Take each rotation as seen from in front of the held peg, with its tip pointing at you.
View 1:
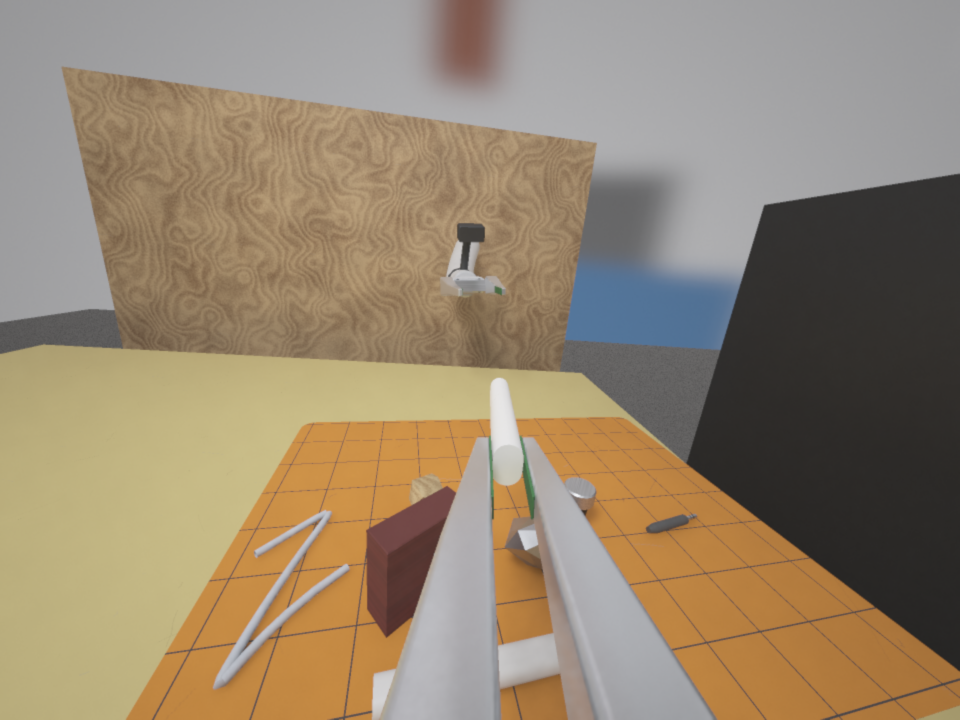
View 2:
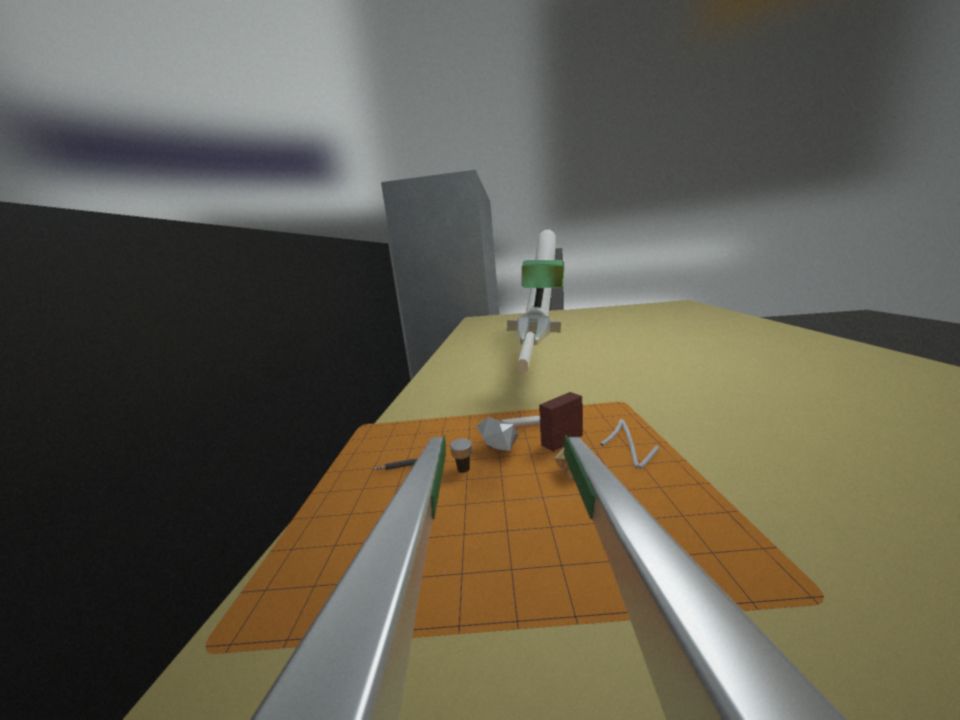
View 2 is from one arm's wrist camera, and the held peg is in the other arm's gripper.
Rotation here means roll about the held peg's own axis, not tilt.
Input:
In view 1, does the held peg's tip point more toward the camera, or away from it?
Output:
Away
